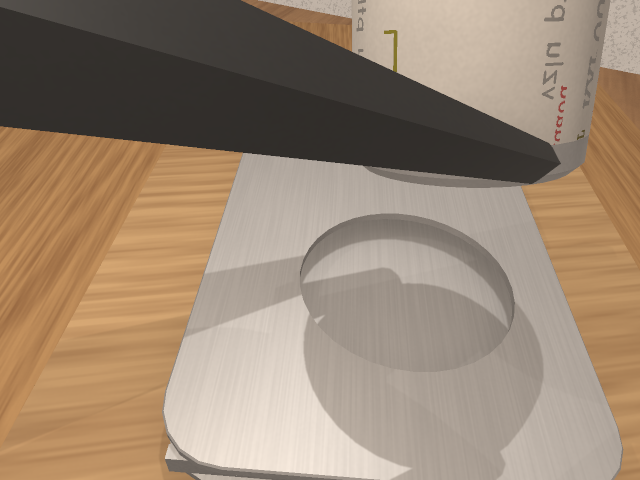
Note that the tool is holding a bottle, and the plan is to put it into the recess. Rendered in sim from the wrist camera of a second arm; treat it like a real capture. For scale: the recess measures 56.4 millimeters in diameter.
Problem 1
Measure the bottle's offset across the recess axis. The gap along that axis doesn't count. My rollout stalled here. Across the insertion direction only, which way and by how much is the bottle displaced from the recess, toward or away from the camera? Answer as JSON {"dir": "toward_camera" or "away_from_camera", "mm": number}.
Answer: {"dir": "away_from_camera", "mm": 2.2}

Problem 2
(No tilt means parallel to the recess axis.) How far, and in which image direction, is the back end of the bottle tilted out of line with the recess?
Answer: 11° to the left

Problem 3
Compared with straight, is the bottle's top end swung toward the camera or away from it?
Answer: The top end is swung away from the camera.

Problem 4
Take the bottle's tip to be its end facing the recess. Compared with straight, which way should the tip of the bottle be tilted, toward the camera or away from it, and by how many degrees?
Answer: Away from the camera, 19°

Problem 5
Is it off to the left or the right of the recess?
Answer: right

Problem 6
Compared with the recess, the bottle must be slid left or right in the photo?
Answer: Left

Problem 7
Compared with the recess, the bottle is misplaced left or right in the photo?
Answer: Right
